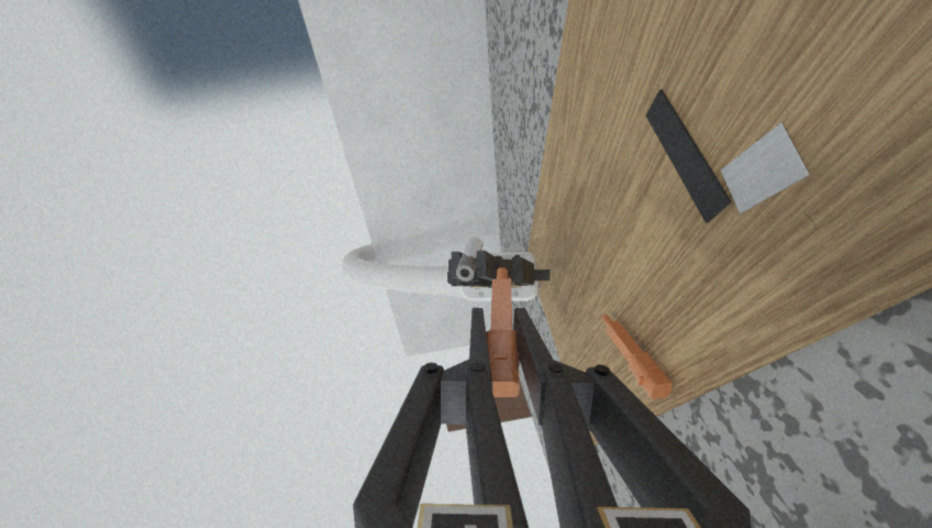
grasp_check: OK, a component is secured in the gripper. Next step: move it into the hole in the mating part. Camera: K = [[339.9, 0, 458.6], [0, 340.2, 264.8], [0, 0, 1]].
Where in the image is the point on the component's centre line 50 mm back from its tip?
[501, 341]
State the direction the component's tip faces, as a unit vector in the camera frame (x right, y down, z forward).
[0.10, -0.65, 0.76]
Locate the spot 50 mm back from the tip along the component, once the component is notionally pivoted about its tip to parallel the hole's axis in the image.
[491, 328]
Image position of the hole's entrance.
[464, 273]
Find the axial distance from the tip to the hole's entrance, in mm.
1.3 mm
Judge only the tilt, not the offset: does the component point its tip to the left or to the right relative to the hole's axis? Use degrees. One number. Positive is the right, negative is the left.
-7
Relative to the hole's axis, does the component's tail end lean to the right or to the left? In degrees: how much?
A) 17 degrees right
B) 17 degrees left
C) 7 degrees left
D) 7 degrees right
D
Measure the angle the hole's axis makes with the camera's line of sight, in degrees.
34 degrees
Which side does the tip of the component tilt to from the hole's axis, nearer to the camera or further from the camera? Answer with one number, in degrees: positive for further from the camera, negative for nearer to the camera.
-8
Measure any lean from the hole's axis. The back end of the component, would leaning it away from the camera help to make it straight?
No
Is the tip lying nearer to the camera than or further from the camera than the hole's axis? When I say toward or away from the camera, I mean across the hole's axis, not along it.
Nearer
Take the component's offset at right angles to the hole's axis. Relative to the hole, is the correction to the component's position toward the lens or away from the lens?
Away from the lens
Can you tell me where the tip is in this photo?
[502, 271]
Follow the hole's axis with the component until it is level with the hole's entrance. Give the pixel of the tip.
[502, 269]
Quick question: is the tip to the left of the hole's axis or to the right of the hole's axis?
Right
